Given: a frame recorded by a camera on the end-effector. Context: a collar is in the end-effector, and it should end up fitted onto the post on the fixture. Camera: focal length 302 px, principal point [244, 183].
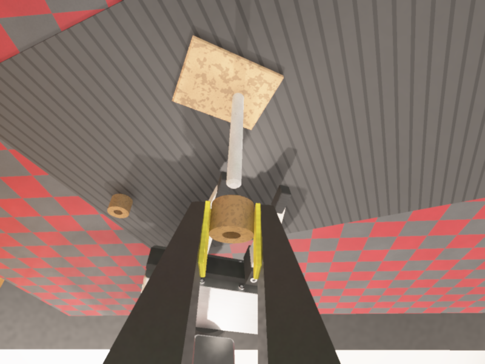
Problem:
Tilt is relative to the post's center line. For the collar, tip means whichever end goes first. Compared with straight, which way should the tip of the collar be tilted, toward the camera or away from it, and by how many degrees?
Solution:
Away from the camera, 8°
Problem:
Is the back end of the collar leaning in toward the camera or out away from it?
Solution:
away
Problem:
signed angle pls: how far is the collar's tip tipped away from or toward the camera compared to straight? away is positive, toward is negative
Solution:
-8°
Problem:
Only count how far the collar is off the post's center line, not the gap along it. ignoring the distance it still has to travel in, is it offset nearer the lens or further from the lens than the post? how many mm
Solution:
nearer the lens, 1.3 mm
